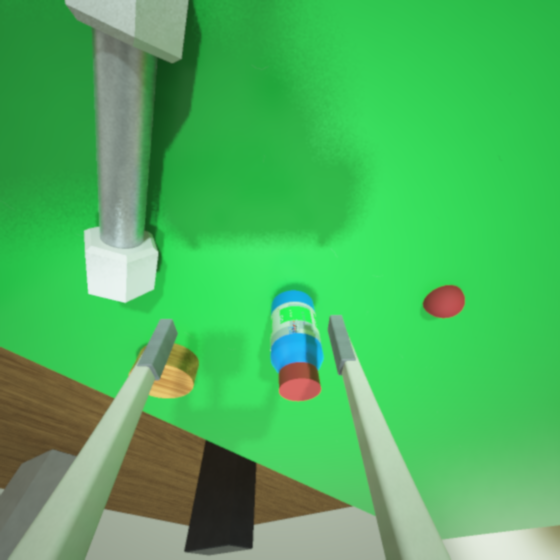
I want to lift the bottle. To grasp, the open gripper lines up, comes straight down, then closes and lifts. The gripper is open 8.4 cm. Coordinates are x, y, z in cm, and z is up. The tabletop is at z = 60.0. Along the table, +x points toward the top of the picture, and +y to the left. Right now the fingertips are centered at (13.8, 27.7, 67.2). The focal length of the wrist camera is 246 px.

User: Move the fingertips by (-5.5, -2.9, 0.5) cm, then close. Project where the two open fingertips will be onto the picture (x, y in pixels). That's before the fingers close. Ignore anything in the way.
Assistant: (237, 387) and (362, 383)

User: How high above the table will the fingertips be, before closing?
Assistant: 7.7 cm

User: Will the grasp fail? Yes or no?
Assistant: No
